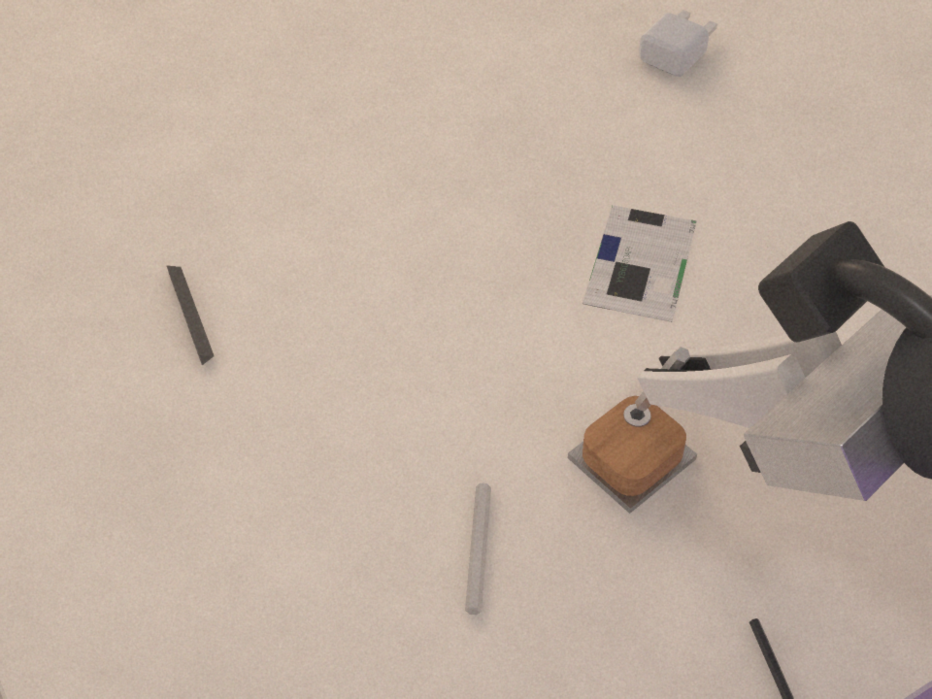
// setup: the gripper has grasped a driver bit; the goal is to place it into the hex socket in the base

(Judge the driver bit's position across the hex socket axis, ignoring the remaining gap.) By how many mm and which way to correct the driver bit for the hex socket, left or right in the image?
1.6 mm left
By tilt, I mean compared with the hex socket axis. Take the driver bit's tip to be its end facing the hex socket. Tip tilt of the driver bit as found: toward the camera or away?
As found, the tip is tilted 15° away from the camera.
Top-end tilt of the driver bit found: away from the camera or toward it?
The top end is tilted 15° toward the camera.
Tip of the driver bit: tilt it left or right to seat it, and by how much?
Right by 12°
